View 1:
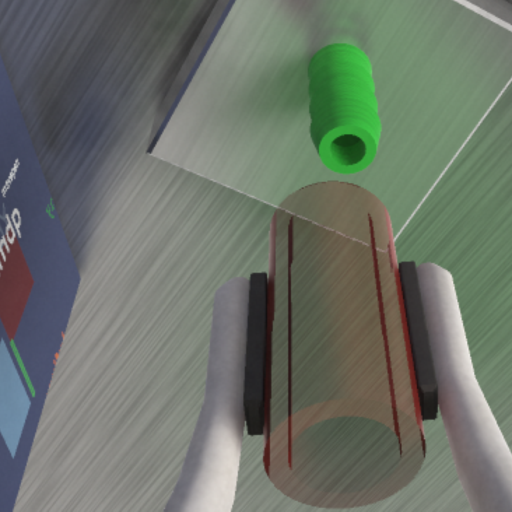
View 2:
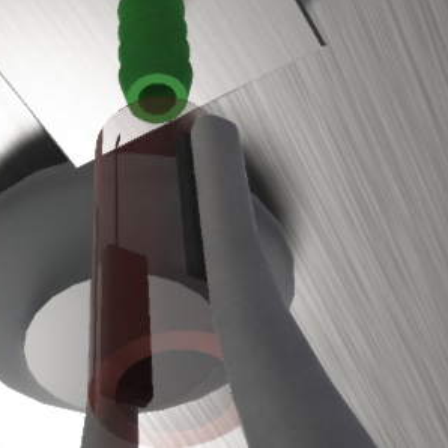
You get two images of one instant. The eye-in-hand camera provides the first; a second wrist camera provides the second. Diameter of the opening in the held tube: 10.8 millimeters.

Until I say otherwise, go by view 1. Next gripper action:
Move the held tube 3.1 mm right and 1.8 mm toward the camera. Then slide it straight on.
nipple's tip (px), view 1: (347, 150)
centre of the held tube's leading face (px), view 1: (330, 230)
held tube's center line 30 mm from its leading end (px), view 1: (342, 414)
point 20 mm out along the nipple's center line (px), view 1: (356, 237)
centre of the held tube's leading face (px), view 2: (160, 149)
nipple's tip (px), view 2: (157, 99)
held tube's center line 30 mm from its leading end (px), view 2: (173, 347)
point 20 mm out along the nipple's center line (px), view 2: (164, 197)
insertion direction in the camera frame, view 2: [-0.10, -0.51, 0.85]
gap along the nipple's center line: 15.6 mm
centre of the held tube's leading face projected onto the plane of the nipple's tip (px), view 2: (155, 76)
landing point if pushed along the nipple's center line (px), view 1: (326, 162)
